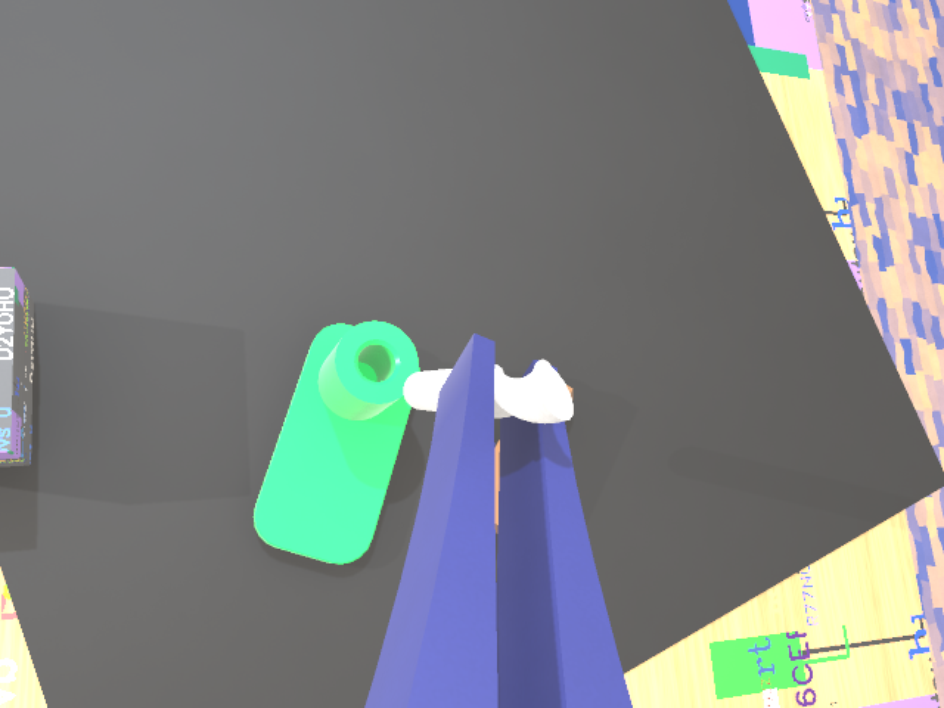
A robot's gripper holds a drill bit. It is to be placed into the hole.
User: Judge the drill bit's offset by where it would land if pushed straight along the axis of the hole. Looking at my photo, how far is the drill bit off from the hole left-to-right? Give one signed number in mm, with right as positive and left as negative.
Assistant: +10.7 mm
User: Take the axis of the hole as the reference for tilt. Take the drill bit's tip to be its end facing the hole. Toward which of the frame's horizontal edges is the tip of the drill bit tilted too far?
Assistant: Toward the top edge
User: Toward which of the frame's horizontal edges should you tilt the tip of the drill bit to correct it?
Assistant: Toward the bottom edge
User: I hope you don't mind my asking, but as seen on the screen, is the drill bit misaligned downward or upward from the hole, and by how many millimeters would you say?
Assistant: Downward, 11.5 mm
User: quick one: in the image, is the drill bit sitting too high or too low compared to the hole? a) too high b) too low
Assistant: b
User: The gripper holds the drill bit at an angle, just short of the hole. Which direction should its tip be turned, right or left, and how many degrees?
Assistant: Left, 3 degrees
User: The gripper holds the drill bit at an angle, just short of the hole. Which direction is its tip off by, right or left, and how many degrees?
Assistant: Right, 3 degrees
